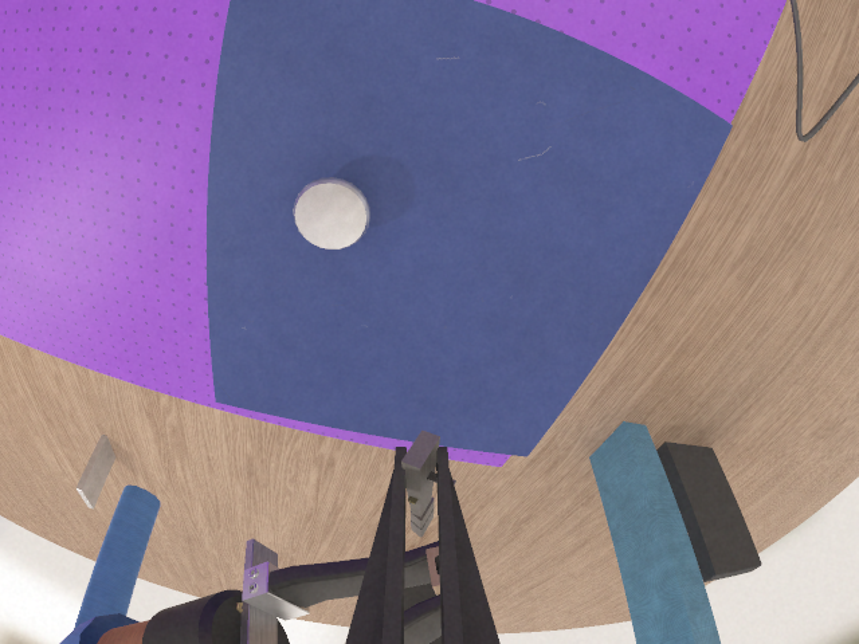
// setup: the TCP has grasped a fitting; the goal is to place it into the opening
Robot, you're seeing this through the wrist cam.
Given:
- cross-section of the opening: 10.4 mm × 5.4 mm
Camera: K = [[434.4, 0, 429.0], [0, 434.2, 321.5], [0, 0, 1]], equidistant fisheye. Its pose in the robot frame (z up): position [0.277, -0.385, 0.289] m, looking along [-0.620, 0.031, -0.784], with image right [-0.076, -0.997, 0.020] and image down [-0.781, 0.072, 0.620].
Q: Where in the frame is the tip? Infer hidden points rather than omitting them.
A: [421, 524]
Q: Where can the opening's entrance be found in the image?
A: [443, 564]
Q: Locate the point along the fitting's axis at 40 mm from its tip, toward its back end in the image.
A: [421, 453]
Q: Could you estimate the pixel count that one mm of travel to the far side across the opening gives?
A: 2.5
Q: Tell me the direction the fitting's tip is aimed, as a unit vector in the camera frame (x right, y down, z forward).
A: [-0.01, 0.83, 0.56]
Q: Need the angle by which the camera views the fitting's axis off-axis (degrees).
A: 30°
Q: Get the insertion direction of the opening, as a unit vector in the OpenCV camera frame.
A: [0.17, 0.84, 0.52]
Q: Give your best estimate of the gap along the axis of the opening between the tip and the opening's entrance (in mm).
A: 9 mm
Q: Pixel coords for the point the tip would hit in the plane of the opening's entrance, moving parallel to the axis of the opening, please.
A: [426, 536]
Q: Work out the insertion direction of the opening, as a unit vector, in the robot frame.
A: [-0.99, -0.09, 0.11]
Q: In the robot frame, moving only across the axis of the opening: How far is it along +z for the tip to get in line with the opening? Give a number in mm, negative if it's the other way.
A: 12
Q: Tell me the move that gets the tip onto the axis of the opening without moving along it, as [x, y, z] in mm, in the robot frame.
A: [1.9, -5.9, 12.0]
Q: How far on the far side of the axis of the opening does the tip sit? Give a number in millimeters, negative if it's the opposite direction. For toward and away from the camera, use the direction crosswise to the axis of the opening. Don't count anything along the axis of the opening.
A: 13
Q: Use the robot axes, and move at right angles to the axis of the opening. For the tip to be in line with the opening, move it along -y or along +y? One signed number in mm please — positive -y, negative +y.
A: 6
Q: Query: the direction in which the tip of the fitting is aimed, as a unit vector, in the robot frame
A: [-0.99, 0.09, 0.08]
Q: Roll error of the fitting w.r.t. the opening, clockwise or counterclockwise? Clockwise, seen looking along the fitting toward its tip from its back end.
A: Clockwise
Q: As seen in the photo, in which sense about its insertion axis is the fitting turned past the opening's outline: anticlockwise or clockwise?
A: clockwise
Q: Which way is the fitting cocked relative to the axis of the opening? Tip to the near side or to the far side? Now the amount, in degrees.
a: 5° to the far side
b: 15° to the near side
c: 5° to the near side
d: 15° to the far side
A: a
